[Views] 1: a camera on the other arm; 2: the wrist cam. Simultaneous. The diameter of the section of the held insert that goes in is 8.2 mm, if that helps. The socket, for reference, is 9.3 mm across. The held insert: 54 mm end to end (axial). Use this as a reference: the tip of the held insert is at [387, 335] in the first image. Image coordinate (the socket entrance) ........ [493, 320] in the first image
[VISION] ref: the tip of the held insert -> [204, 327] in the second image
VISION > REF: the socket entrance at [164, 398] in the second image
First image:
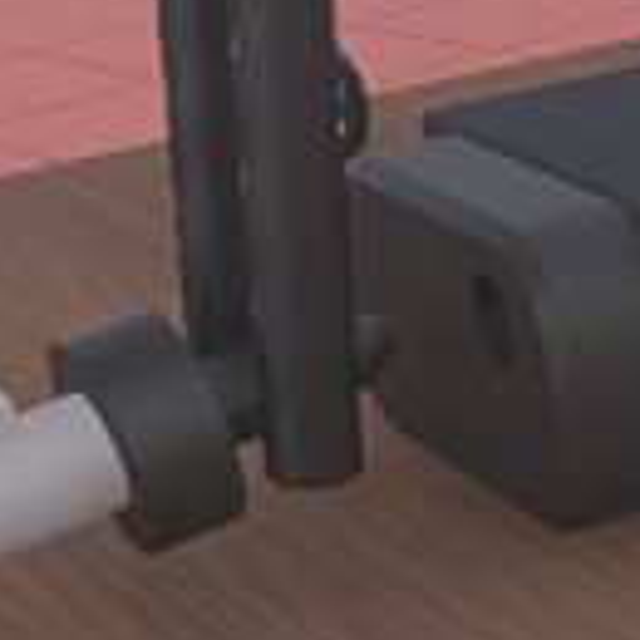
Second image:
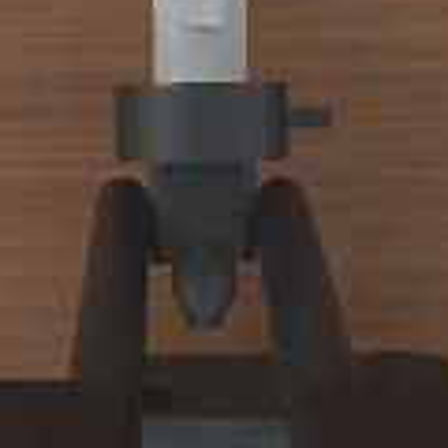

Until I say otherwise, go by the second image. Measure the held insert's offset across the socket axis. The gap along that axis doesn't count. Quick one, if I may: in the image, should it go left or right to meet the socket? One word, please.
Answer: left
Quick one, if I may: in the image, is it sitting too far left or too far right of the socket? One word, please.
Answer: right
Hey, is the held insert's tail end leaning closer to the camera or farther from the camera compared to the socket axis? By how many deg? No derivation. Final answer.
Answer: farther, 7 degrees
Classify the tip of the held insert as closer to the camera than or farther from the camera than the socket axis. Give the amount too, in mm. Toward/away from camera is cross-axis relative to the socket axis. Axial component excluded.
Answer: farther, 1 mm
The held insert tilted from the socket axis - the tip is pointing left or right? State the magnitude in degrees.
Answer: right, 1 degree
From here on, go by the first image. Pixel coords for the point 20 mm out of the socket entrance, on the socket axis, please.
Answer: [305, 368]
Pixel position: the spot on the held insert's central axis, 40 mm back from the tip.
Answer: [9, 488]
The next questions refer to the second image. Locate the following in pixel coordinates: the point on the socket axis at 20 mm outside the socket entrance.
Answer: [164, 245]
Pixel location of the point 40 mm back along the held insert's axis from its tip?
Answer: [199, 10]
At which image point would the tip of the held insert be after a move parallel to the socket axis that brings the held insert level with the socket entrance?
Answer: [204, 397]
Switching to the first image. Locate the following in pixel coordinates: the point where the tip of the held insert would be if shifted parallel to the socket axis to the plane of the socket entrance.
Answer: [472, 314]
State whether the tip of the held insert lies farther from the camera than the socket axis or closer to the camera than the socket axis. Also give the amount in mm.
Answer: farther, 5 mm
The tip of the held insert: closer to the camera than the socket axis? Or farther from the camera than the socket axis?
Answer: farther
